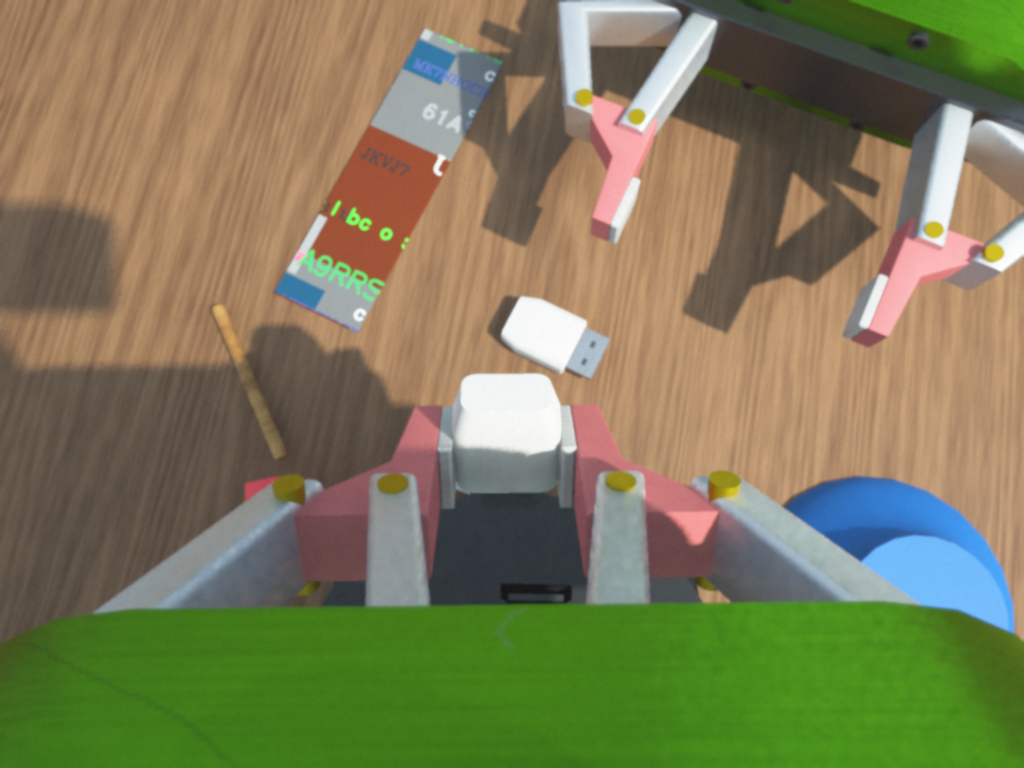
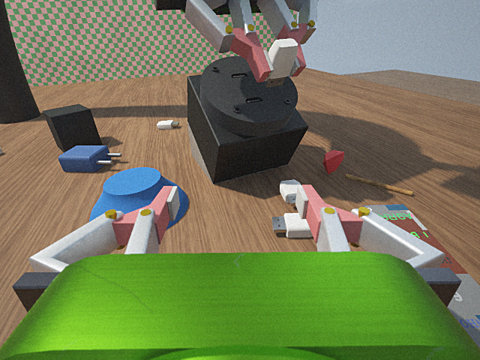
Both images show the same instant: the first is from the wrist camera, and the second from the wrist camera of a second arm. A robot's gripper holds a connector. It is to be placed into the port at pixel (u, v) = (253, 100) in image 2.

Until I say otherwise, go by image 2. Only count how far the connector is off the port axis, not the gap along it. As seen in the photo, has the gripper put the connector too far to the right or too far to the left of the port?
It has put it too far to the right.
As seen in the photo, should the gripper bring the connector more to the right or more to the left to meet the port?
It should bring it more to the left.
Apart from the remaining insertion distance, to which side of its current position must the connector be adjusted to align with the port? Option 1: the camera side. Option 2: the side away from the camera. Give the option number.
2
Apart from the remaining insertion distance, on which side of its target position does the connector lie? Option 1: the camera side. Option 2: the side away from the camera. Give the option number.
1
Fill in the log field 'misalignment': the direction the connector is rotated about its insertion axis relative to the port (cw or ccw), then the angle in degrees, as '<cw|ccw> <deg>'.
ccw 2
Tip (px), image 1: (507, 499)
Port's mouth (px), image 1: (536, 595)
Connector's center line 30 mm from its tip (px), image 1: (506, 396)
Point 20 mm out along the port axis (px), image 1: (538, 545)
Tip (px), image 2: (272, 84)
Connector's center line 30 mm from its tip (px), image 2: (285, 44)
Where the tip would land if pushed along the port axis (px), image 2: (265, 106)
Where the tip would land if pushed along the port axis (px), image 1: (507, 554)
